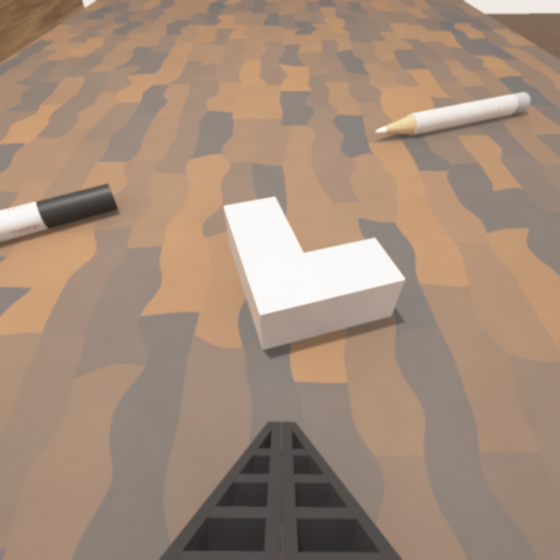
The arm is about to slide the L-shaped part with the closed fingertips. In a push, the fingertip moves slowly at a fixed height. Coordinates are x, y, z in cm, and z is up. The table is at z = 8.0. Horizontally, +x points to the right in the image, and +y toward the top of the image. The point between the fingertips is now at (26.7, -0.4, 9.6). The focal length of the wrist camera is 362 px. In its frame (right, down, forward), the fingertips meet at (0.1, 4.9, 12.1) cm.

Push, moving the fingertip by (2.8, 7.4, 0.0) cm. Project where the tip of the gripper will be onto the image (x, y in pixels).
(339, 268)

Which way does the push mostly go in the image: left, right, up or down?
up

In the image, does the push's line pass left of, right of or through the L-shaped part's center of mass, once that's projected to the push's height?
Right of it

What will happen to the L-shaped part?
It slides, and turns counterclockwise by about 25° (seen from above).
